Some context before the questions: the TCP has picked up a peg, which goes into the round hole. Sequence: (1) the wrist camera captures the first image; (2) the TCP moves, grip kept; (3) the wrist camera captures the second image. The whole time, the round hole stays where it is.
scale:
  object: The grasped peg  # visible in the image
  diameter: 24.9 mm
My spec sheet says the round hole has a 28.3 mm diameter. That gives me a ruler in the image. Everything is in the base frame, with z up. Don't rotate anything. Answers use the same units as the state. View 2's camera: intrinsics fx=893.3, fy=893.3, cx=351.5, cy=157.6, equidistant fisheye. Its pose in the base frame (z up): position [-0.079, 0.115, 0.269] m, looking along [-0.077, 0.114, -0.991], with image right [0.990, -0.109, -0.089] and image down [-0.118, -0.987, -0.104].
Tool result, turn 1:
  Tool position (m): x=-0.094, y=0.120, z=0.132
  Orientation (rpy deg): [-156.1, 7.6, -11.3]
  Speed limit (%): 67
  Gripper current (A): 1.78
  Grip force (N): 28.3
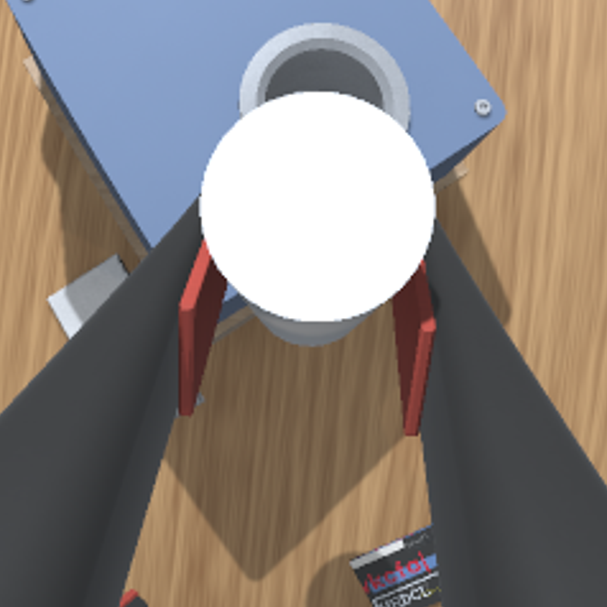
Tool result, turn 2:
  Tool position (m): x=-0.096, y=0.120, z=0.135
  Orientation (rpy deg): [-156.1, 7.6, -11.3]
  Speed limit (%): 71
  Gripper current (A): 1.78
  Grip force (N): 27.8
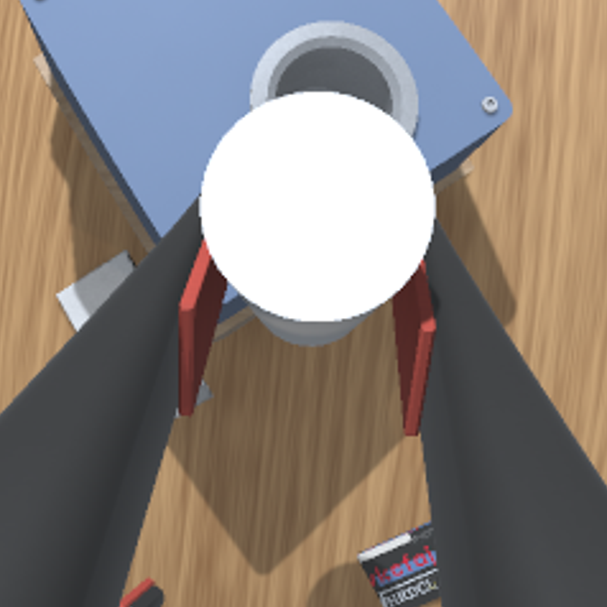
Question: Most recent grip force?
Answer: 27.8 N

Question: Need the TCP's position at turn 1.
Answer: x=-0.094, y=0.120, z=0.132

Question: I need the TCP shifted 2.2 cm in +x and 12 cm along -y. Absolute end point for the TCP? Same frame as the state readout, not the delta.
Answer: x=-0.074, y=0.000, z=0.135
